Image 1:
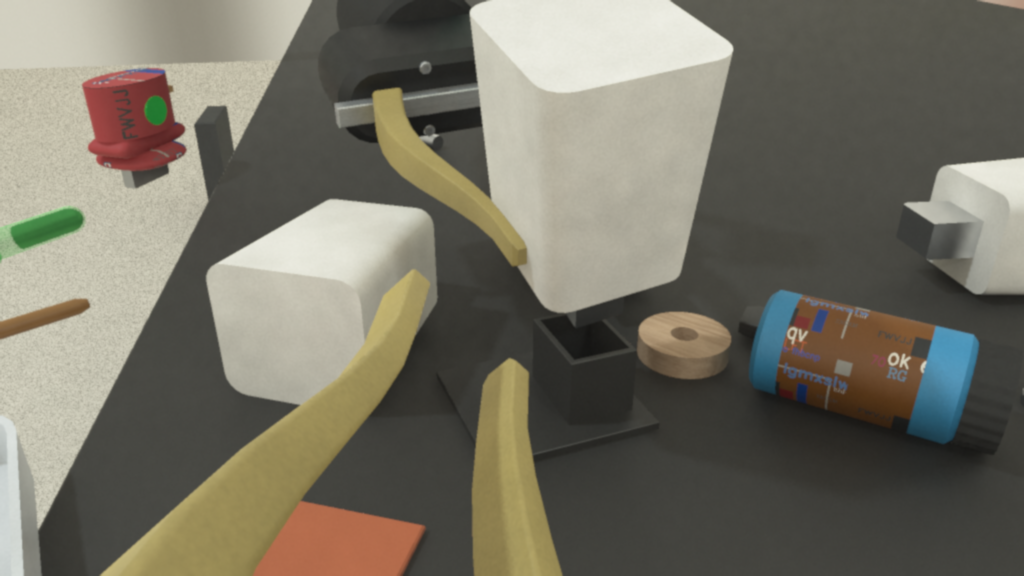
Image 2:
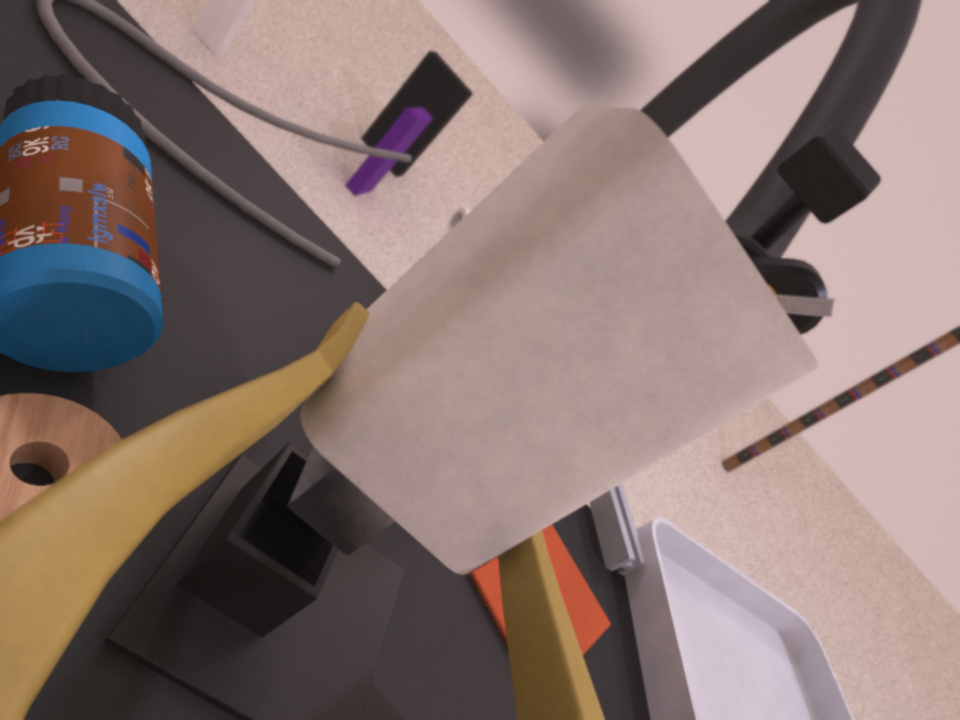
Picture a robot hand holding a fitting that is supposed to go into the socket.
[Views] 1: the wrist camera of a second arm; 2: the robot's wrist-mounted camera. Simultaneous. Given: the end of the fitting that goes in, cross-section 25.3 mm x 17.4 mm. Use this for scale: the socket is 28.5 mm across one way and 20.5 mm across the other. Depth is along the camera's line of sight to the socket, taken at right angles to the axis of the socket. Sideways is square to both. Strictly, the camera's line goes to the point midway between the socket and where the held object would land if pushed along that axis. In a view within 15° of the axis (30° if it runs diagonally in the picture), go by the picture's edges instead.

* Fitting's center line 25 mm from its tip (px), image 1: (585, 241)
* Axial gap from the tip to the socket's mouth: 12.5 mm
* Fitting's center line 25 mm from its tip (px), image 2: (409, 434)
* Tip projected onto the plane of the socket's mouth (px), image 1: (580, 330)

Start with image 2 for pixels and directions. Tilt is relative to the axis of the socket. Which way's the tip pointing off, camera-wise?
Toward the camera.

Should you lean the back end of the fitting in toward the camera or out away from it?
toward
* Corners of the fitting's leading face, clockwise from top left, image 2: (313, 445), (361, 488), (344, 554), (287, 506)

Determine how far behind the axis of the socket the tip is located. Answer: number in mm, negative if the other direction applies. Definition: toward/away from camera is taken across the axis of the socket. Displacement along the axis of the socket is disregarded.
-2.1
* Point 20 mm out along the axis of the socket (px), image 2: (350, 474)
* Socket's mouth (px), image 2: (302, 514)
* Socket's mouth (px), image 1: (583, 333)
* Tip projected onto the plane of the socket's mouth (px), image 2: (298, 521)
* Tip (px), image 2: (328, 496)
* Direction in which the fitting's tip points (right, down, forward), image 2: [-0.77, 0.60, 0.23]
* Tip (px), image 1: (582, 298)
